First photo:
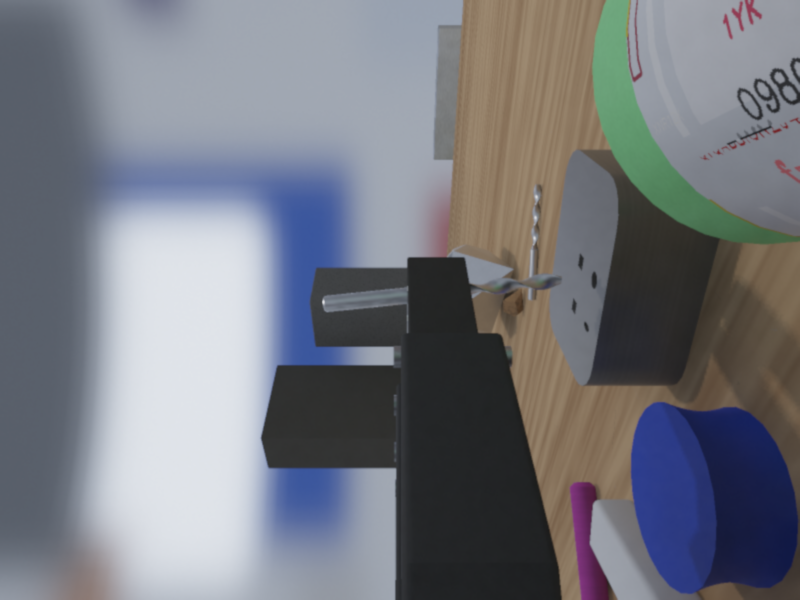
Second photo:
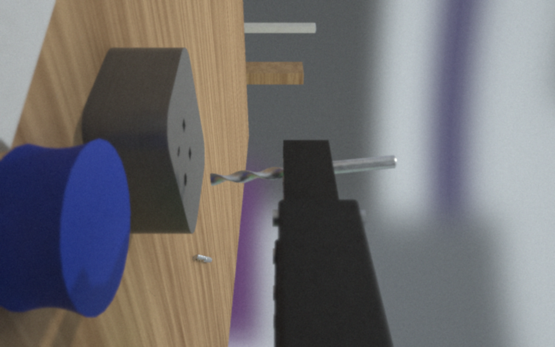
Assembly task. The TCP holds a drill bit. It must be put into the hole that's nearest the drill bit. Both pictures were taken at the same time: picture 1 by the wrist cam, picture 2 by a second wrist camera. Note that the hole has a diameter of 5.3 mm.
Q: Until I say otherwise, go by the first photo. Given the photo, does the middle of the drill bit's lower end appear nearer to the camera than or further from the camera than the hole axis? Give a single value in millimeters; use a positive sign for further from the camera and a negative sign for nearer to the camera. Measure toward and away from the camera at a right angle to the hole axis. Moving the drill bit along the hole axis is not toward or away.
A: 0.0
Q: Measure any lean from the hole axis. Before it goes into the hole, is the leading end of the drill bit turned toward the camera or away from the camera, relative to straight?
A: toward
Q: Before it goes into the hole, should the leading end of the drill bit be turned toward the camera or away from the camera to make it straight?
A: away
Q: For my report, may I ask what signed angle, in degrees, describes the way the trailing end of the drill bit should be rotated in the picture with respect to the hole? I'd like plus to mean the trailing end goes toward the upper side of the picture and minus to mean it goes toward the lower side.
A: +6°
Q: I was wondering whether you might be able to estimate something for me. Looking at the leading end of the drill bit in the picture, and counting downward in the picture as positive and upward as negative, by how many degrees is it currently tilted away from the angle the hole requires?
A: -6°
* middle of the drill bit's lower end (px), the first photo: (560, 280)
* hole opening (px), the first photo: (594, 280)
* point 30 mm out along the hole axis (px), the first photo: (494, 280)
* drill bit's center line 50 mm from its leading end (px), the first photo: (395, 296)
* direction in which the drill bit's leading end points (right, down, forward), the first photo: [0.99, -0.10, -0.08]
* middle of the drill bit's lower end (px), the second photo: (210, 179)
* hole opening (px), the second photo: (185, 179)
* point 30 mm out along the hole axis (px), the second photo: (261, 179)
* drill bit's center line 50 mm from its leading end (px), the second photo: (337, 167)
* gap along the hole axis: 10.1 mm
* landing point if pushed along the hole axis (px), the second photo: (185, 179)
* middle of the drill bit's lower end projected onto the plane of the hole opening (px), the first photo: (594, 280)
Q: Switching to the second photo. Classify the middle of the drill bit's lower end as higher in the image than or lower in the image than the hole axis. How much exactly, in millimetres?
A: 0.0 mm
